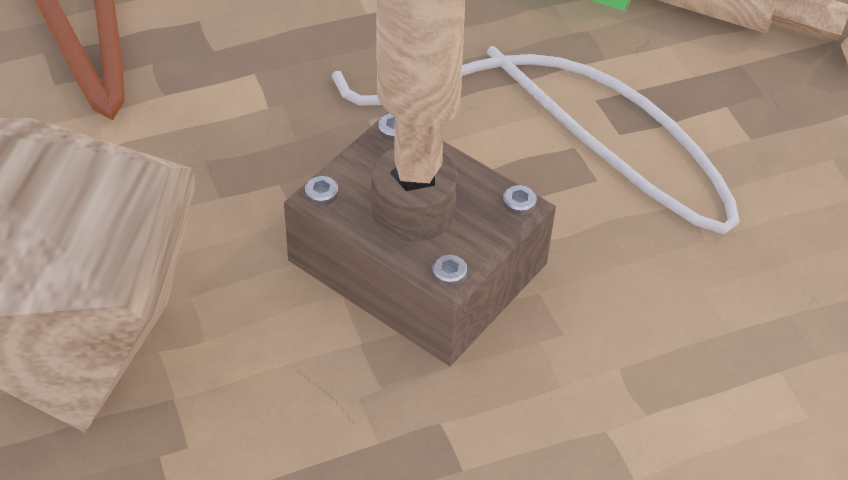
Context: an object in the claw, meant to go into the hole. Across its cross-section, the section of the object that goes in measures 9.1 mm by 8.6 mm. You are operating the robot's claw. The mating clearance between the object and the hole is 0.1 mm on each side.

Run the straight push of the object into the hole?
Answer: No. Swing the object's tail end 7 deg closer to the camera, pivoting on its tip. Roll it 23 deg counterclockwise, as seen from its tail end. Move the object 5.3 mm farther from the camera. Then guide it straight in.
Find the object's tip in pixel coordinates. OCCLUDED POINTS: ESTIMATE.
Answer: (417, 169)
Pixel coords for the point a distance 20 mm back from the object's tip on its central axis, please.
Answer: (418, 84)
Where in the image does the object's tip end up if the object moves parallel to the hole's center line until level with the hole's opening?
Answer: (416, 194)
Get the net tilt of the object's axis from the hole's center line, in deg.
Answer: 7
